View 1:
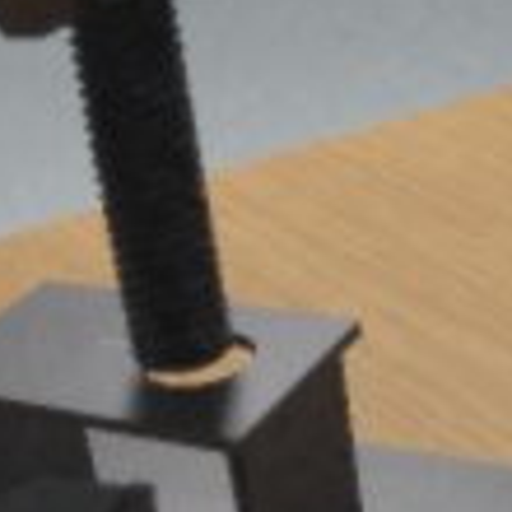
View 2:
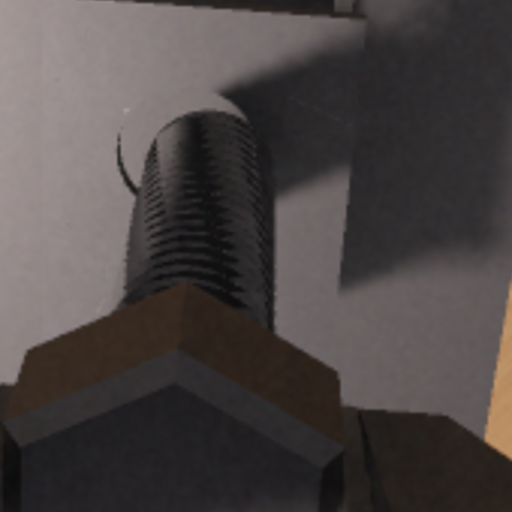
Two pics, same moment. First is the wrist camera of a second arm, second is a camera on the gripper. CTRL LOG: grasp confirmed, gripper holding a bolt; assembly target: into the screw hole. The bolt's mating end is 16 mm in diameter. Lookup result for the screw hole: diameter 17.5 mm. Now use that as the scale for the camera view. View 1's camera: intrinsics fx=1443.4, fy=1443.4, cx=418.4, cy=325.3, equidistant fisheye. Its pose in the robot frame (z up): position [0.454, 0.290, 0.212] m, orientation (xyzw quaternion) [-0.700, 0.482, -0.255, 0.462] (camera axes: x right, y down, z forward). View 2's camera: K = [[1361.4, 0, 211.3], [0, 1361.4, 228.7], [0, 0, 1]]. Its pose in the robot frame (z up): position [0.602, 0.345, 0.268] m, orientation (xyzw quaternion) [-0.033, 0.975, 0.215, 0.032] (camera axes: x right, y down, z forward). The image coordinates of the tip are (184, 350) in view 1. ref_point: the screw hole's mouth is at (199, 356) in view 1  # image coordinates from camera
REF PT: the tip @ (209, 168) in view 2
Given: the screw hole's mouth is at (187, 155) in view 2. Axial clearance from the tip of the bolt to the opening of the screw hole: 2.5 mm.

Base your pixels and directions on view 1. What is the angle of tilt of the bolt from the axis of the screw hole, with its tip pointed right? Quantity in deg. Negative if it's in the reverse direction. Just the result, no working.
+1

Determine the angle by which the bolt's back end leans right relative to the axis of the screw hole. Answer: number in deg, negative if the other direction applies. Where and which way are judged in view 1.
-1

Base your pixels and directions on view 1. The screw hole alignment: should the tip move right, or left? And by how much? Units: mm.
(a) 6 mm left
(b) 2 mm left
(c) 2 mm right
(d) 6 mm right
c

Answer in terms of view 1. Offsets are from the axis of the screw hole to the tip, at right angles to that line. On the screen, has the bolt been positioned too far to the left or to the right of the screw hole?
It has been positioned too far to the left.

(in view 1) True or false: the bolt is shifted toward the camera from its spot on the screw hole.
True

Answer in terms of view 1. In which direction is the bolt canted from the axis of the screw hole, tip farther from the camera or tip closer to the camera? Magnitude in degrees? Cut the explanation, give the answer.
2° farther

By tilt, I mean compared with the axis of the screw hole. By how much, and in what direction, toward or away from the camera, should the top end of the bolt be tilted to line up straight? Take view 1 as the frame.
2° away from the camera
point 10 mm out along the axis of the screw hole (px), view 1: (189, 297)
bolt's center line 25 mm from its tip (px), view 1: (154, 198)
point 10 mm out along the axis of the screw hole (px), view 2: (179, 187)
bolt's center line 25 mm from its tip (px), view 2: (199, 259)
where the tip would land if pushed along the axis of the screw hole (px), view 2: (211, 161)
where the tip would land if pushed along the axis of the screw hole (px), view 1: (186, 365)

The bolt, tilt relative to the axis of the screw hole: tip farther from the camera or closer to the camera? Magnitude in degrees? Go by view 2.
1° farther
